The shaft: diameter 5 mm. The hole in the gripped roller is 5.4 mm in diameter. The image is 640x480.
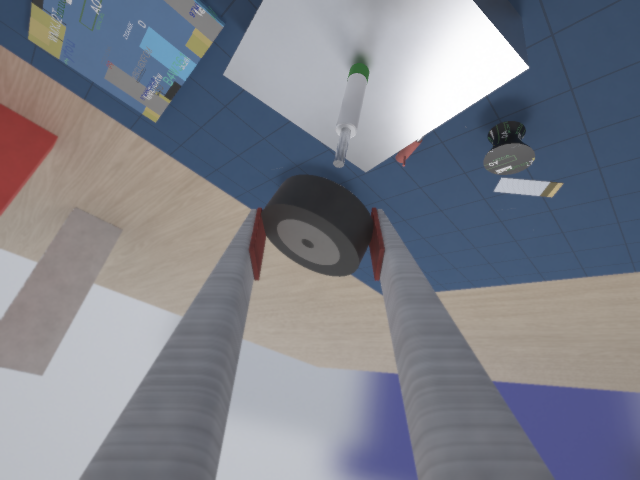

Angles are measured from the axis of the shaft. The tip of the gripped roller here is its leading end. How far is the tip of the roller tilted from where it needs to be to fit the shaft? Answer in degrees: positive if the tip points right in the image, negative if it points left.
+15.0°
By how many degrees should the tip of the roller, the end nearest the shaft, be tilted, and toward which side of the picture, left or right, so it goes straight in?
15.0° to the left
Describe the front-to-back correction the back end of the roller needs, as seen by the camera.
Leaning away from the camera
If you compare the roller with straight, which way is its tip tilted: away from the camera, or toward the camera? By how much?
Away from the camera, 2.7 degrees
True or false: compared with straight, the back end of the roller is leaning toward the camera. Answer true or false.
true
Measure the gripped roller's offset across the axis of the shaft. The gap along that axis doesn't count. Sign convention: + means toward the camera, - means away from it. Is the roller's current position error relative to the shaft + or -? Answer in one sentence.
The error is +.
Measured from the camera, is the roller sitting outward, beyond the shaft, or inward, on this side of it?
Inward
